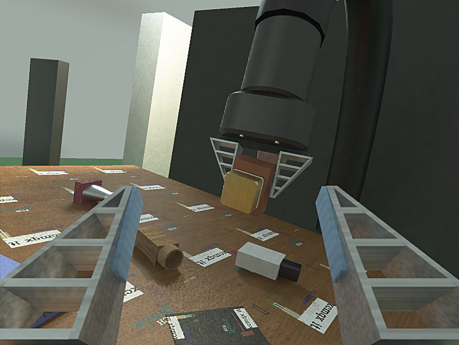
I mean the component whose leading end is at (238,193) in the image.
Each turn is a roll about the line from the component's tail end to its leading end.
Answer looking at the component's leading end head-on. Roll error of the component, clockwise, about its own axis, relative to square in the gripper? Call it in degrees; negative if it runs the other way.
+4
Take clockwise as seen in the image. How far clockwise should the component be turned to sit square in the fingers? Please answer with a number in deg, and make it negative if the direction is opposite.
-4
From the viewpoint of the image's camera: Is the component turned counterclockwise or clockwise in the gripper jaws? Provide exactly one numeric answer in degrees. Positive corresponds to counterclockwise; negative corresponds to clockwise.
-4
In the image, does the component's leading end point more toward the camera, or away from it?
toward
